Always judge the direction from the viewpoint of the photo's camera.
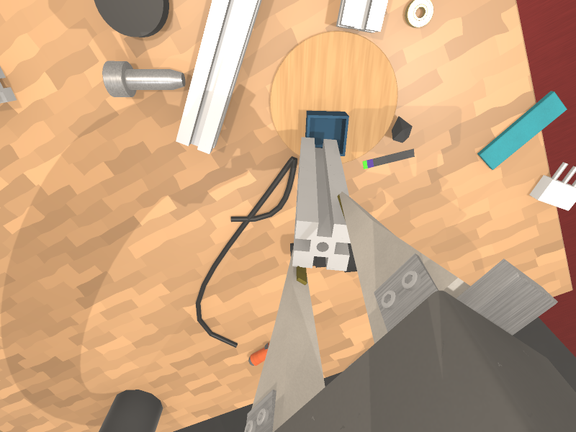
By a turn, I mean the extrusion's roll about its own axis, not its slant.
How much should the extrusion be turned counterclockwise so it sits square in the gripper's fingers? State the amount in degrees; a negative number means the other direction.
-31

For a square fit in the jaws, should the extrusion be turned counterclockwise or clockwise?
Clockwise
